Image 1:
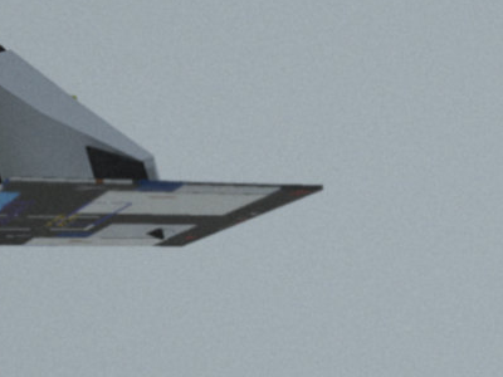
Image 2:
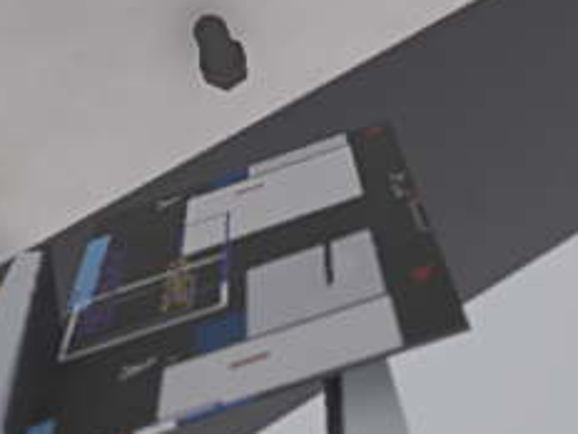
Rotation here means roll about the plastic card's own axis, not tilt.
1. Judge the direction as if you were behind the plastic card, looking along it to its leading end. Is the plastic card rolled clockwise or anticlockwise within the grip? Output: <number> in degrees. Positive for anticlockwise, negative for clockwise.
+19.7
